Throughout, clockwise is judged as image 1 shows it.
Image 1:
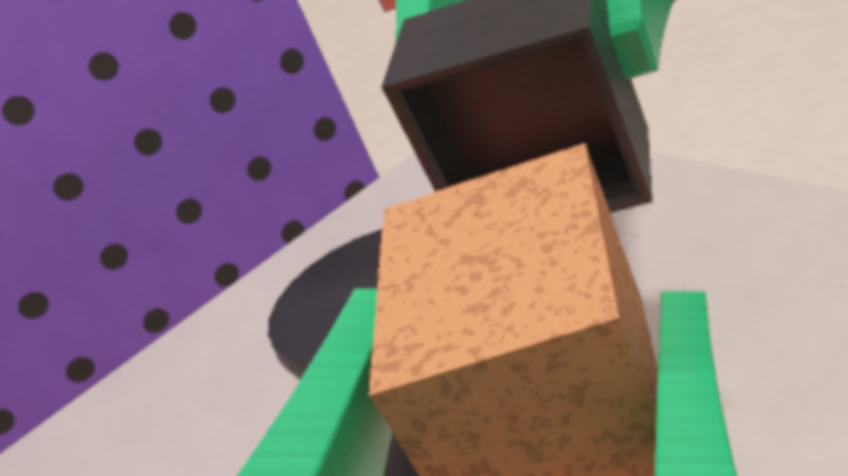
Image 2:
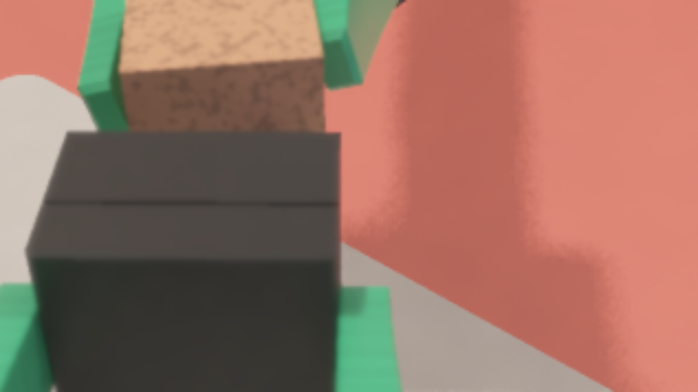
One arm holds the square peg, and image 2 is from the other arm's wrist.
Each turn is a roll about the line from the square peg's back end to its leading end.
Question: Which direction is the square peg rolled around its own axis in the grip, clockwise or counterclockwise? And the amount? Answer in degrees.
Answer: 15° counterclockwise
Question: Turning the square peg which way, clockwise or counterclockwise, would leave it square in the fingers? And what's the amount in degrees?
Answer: 15° clockwise
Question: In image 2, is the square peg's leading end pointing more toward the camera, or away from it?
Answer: Toward
